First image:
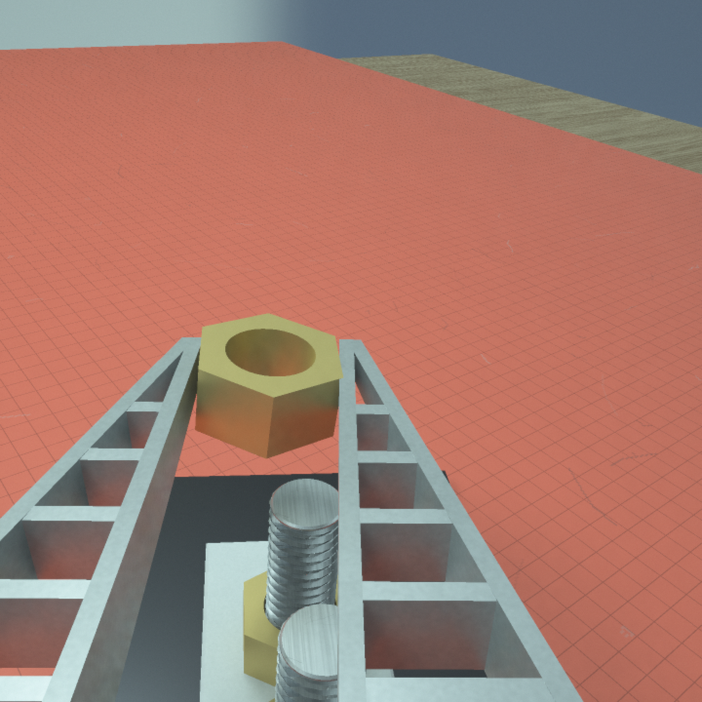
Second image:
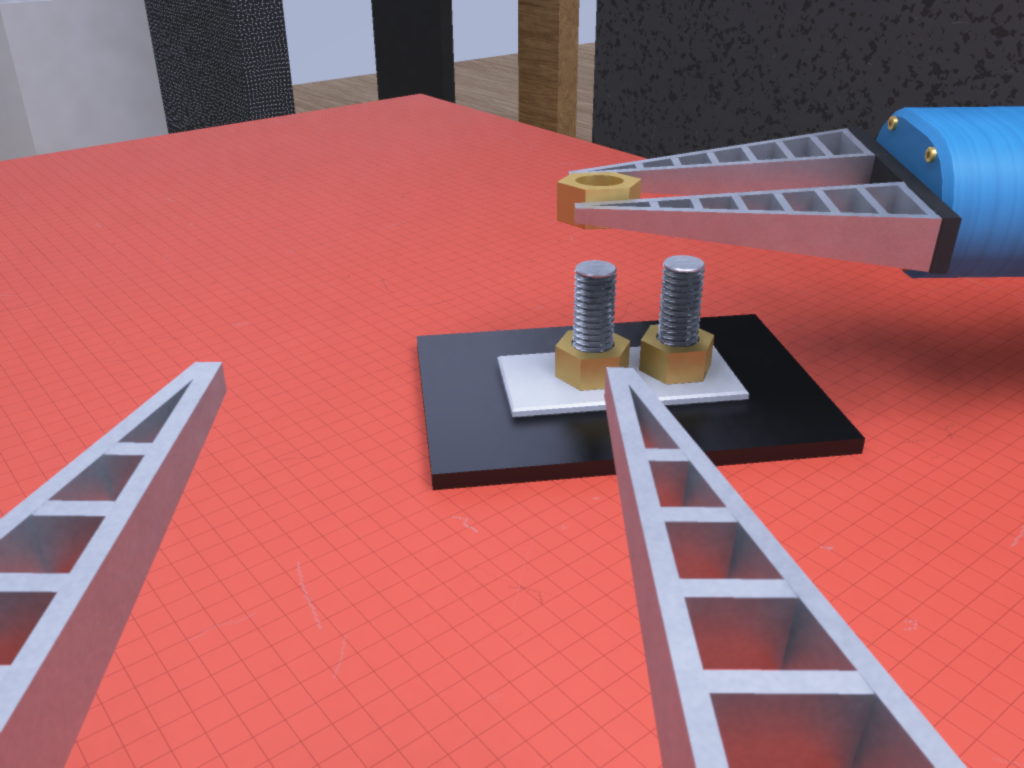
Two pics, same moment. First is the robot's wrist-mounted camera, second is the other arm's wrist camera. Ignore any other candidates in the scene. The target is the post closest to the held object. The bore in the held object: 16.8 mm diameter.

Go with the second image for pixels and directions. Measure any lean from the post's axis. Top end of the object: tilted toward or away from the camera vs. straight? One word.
away
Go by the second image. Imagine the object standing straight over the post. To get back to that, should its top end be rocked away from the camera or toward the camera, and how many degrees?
Toward the camera, 3.7 degrees.
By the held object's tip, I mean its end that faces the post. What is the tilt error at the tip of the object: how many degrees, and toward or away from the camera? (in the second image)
3.7° toward the camera
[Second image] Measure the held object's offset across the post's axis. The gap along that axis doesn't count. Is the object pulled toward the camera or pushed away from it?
pulled
